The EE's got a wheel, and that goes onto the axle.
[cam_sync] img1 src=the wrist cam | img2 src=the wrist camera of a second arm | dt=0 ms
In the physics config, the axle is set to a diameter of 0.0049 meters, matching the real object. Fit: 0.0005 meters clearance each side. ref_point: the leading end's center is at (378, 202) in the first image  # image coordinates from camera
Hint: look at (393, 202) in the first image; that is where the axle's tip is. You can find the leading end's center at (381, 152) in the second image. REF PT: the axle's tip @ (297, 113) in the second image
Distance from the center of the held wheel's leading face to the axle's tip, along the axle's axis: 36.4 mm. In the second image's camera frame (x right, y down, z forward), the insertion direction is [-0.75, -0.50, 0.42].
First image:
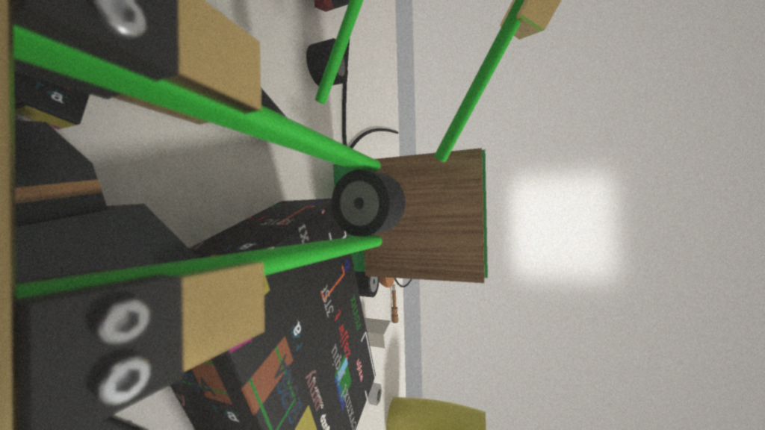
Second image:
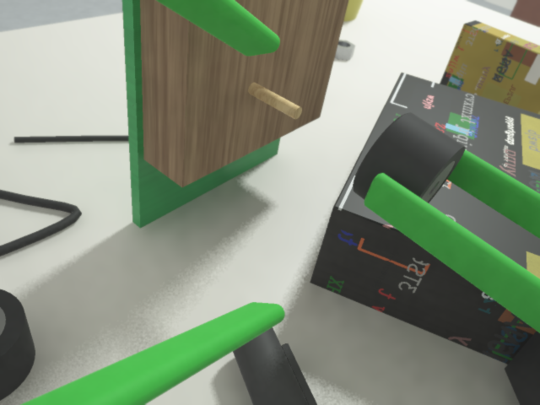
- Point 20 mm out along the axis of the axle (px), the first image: (383, 203)
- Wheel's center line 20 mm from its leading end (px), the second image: (431, 187)
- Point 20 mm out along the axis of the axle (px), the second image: (341, 137)
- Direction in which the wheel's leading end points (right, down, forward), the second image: [-0.73, -0.59, 0.34]
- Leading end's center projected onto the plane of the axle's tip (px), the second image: (298, 107)
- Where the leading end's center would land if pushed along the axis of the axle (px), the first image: (396, 202)
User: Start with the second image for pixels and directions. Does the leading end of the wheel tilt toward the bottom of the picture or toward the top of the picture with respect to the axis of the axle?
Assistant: Up
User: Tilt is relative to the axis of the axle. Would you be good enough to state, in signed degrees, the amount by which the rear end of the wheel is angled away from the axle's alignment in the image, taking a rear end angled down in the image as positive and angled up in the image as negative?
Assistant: +5.8°
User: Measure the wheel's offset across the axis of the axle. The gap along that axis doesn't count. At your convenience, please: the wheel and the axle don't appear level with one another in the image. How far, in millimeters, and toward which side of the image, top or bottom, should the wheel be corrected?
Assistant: Toward the bottom, 2 mm
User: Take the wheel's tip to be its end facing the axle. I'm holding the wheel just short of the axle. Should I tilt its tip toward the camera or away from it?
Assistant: Away from the camera.
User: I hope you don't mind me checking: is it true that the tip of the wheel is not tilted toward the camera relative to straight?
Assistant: No
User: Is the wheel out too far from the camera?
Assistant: No
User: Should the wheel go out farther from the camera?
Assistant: Yes
